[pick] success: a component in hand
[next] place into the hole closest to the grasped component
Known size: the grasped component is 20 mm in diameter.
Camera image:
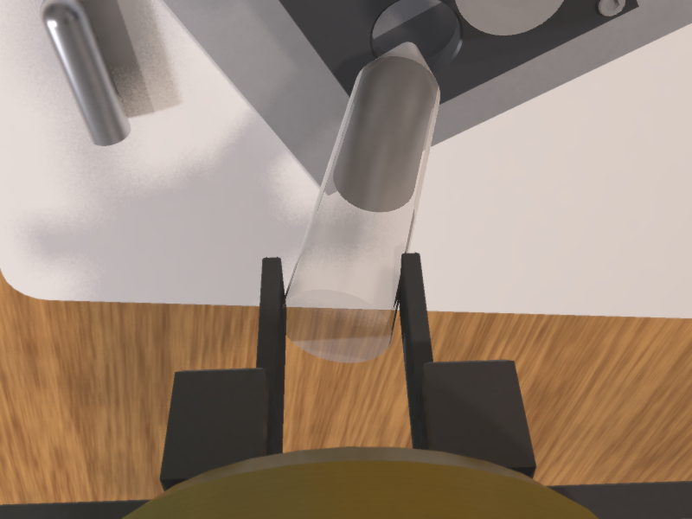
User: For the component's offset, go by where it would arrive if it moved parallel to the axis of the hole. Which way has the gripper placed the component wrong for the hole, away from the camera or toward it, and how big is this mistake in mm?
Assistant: Away from the camera, 1.0 mm.
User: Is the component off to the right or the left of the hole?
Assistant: It's off to the left.
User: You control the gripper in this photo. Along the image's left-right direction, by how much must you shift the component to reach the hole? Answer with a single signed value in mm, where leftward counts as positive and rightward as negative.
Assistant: -2.4 mm
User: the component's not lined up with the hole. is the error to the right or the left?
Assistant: to the left
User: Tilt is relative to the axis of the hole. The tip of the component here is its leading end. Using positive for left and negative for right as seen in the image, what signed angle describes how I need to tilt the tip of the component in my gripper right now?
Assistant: 13°
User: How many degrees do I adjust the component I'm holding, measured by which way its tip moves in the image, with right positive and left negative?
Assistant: -13°
